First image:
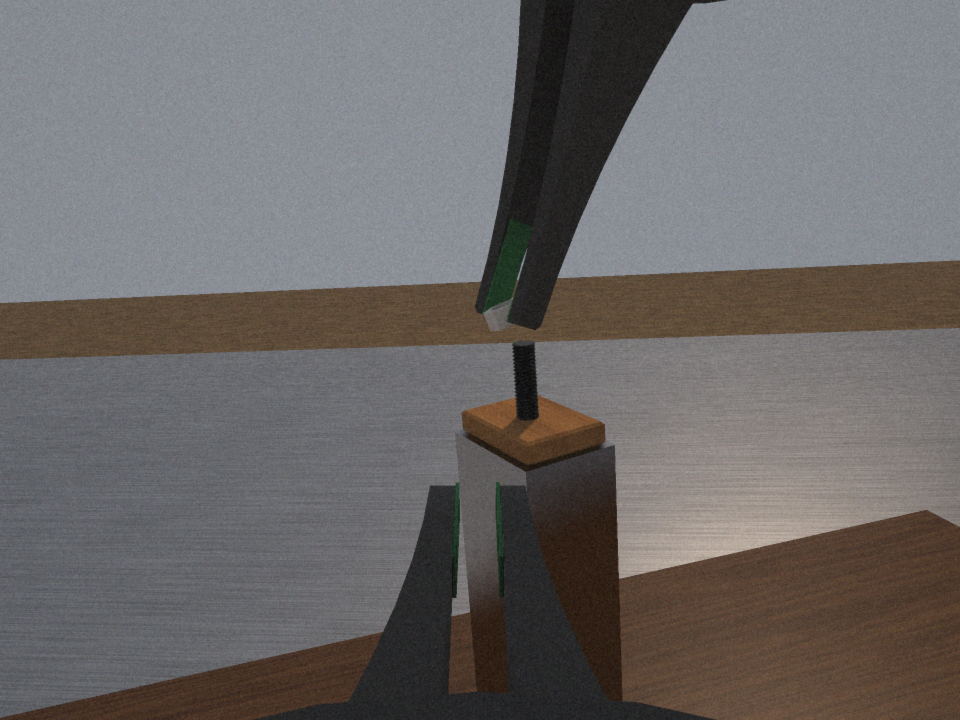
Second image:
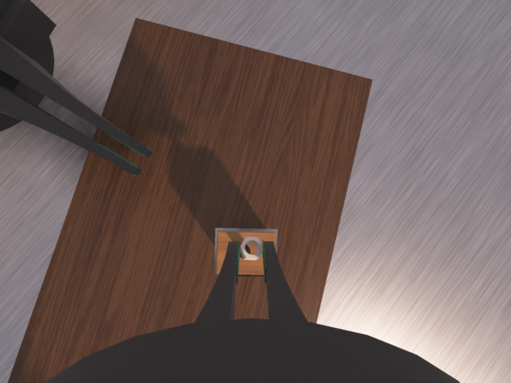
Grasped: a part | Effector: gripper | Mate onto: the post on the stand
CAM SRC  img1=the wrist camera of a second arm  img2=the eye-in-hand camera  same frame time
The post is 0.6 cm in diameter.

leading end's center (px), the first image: (511, 323)
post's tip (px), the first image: (523, 343)
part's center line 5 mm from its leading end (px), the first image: (503, 305)
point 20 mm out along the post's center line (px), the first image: (518, 264)
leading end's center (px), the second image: (249, 249)
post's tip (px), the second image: (244, 252)
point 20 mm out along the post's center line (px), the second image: (243, 255)
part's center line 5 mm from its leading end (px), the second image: (252, 247)
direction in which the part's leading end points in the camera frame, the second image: [-0.23, 0.37, 0.90]
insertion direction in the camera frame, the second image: [-0.02, 0.13, 0.99]
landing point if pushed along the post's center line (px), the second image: (249, 249)
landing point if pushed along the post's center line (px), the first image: (512, 342)
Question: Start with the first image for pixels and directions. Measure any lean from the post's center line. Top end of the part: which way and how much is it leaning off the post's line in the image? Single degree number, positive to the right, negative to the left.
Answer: -19°
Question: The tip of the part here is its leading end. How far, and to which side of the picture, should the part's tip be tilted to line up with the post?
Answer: 19° to the left
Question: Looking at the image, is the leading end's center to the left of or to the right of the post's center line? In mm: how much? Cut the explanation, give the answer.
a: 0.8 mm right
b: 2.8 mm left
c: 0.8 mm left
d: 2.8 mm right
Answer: b
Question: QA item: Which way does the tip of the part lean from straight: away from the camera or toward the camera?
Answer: The tip leans 3° toward the camera.
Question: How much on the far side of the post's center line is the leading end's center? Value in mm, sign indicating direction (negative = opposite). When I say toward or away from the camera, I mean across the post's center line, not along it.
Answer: 1.3
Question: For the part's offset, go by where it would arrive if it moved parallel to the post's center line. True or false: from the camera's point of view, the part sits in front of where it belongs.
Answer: False
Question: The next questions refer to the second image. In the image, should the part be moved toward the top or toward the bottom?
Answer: Bottom
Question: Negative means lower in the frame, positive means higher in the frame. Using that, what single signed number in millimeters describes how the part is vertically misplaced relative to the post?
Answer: +1.6 mm
